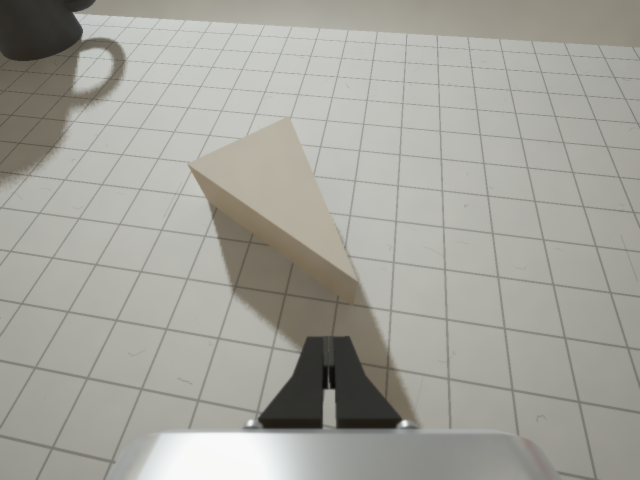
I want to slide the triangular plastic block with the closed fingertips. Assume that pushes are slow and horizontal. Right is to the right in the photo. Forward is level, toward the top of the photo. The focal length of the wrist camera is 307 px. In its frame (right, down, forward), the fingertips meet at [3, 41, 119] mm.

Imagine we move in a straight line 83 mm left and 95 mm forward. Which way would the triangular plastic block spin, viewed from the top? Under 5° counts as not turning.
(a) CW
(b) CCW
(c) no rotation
c

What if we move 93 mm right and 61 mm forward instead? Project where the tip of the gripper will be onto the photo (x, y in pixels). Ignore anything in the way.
[519, 213]

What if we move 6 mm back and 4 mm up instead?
[328, 360]

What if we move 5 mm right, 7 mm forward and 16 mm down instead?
[339, 336]

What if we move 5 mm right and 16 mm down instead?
[340, 354]
